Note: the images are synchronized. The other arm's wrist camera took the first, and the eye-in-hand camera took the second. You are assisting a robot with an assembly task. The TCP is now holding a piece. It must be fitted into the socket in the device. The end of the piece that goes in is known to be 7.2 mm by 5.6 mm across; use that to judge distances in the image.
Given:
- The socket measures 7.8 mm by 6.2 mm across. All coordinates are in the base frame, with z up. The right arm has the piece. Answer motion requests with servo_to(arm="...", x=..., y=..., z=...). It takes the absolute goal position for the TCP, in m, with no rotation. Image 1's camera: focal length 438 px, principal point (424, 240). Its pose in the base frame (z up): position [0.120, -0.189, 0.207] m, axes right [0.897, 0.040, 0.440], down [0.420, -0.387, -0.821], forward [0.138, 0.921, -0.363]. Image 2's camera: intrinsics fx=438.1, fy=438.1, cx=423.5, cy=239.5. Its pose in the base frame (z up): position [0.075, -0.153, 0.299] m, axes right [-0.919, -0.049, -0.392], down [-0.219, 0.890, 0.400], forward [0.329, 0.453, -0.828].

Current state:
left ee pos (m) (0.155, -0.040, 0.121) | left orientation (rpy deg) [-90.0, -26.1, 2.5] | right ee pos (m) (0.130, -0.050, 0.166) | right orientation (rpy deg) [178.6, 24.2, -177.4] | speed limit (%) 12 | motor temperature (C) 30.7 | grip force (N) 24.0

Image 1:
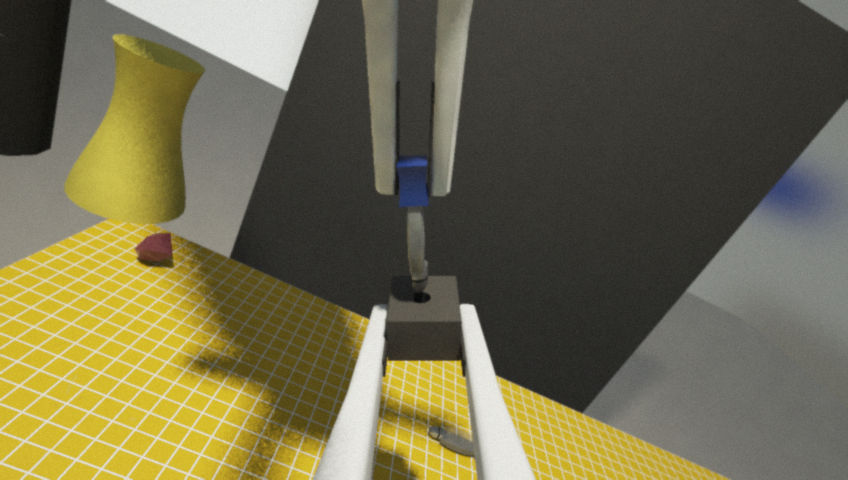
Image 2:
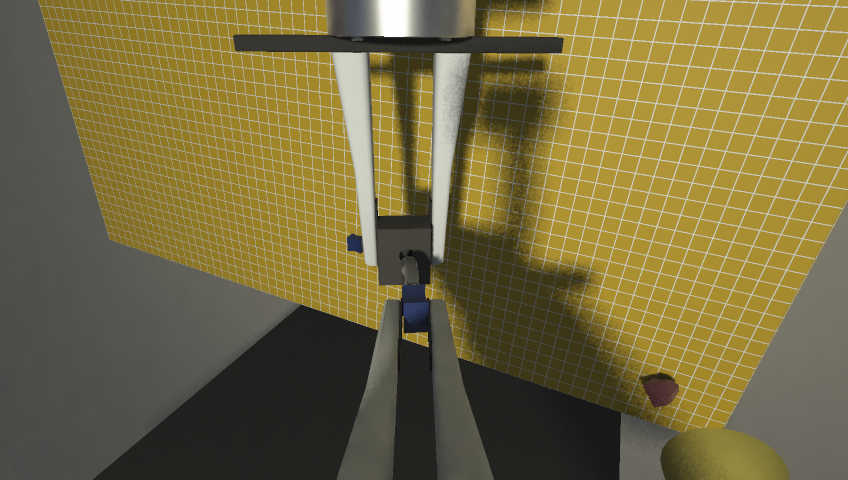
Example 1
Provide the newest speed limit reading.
12%
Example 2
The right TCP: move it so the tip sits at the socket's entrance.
servo_to(arm="right", x=0.132, y=-0.050, z=0.164)
